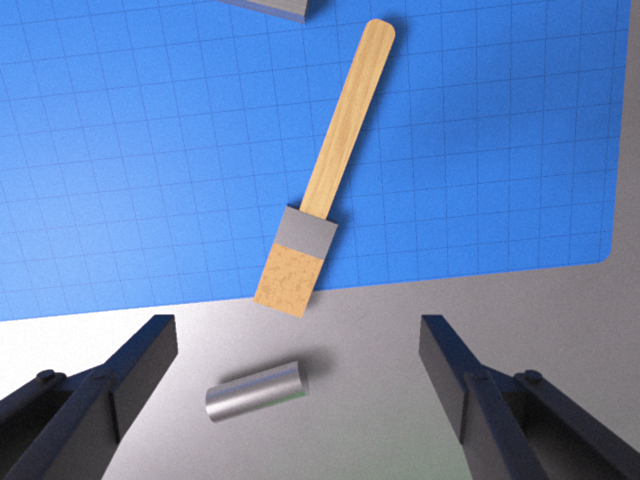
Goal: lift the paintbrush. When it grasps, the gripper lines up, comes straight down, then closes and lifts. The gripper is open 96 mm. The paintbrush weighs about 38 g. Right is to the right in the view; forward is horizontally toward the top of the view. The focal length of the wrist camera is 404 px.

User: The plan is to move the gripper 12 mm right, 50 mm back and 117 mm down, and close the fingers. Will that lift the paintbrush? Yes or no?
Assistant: No

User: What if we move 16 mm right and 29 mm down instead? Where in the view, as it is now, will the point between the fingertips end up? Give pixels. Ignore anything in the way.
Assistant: (336, 304)

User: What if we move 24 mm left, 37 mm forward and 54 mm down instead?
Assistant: (255, 217)
